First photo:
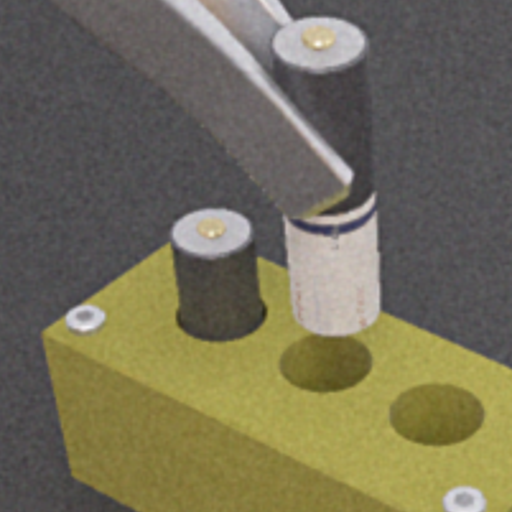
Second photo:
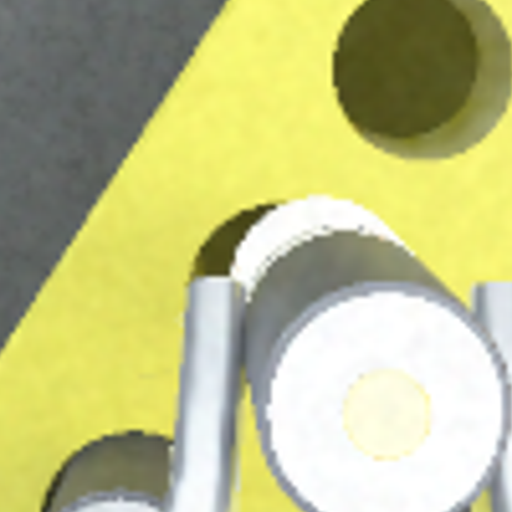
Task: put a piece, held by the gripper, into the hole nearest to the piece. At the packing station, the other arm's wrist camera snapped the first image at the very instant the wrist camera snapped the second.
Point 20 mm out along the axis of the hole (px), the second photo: [280, 333]
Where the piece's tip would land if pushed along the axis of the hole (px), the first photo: [340, 374]
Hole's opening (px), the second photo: [279, 295]
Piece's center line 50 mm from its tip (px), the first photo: [318, 42]
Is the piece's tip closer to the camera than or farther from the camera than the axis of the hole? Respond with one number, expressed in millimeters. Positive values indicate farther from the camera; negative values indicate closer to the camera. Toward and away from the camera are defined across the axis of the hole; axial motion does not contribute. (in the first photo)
-3.4
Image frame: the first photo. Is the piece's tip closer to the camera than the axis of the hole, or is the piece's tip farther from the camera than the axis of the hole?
Closer
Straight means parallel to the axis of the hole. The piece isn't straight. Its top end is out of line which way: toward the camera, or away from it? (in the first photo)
toward
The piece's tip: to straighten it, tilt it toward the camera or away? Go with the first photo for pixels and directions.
Toward, by 2.9°.
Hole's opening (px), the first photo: [326, 362]
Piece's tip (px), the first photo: [336, 308]
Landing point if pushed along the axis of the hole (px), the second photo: [315, 263]
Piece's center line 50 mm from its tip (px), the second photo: [386, 411]
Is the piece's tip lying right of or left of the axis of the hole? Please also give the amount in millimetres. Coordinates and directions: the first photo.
Right, 2.3 mm
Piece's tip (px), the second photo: [319, 286]
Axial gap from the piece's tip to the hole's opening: 14.2 mm
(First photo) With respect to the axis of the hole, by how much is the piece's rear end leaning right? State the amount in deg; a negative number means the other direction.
-0.3
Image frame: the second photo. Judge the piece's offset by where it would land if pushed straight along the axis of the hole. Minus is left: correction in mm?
-3.1 mm
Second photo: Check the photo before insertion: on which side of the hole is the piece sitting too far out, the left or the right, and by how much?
The right, 3.1 mm
